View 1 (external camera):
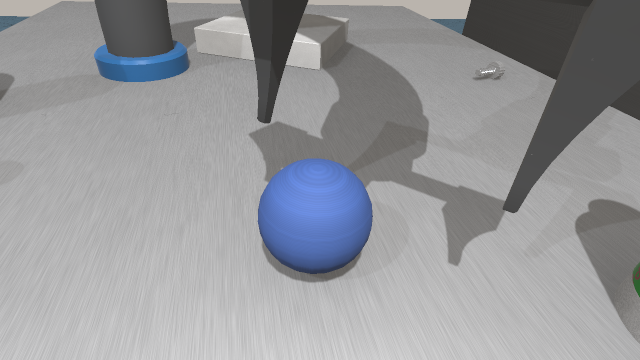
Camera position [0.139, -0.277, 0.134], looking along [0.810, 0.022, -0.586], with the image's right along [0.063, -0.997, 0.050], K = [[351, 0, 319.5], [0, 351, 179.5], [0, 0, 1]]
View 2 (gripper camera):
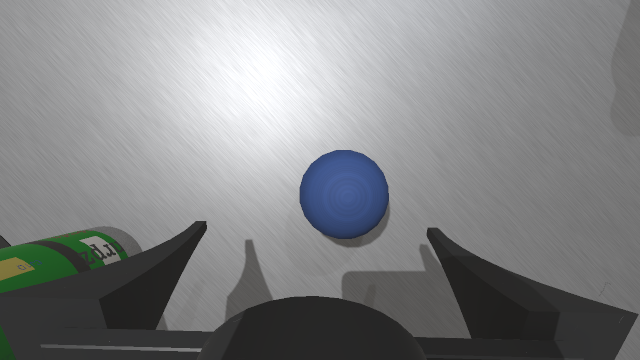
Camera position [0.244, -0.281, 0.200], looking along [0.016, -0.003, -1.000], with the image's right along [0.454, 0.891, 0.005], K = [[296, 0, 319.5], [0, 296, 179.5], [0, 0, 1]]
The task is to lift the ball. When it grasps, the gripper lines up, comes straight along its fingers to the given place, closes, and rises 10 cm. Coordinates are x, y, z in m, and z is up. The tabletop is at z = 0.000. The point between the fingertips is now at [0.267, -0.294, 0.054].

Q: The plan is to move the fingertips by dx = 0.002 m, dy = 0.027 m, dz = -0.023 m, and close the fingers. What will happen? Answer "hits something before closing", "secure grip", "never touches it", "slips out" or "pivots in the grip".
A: secure grip

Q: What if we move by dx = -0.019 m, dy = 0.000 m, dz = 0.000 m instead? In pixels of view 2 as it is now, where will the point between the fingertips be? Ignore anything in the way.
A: [299, 192]

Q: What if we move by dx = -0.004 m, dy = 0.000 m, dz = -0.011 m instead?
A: [313, 216]

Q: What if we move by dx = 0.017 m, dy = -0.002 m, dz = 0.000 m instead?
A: [329, 260]

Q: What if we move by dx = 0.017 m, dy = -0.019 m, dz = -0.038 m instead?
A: [302, 255]

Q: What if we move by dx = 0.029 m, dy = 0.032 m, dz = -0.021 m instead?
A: [390, 240]

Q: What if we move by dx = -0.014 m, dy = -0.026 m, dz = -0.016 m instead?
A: [262, 221]

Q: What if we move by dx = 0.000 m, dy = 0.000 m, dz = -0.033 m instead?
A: [317, 218]
